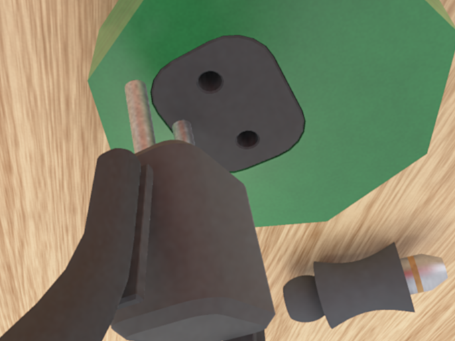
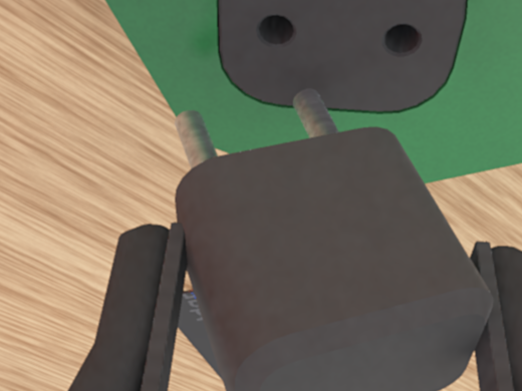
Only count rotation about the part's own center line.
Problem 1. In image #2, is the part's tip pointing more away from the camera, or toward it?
Away
